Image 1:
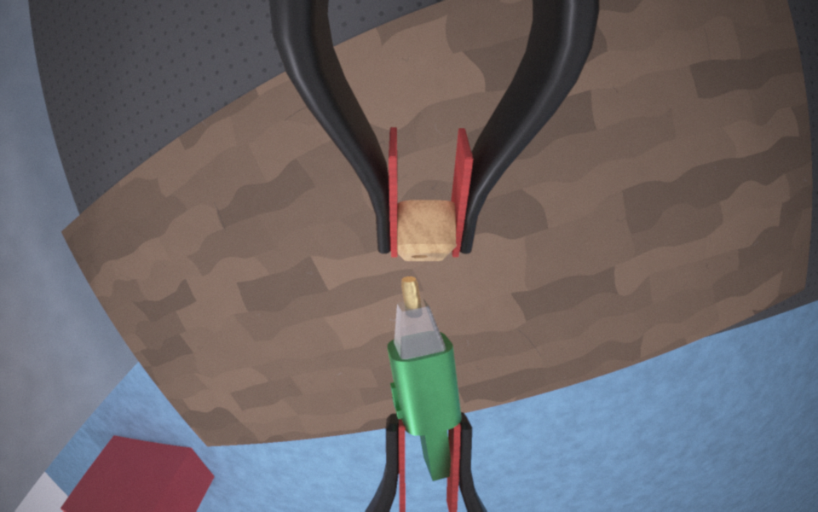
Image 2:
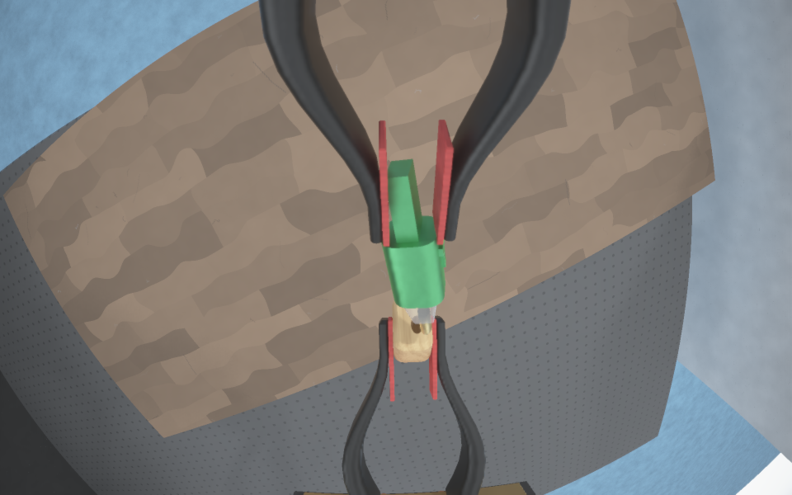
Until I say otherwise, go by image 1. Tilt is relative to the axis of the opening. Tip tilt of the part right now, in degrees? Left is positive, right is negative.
+8°
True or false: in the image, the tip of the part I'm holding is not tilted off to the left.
False
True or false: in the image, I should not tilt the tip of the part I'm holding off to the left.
True
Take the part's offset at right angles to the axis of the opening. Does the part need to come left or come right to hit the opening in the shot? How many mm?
Right, 3.5 mm
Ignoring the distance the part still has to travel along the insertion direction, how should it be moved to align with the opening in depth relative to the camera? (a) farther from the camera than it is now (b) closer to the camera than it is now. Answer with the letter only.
a
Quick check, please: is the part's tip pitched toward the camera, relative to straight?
Yes
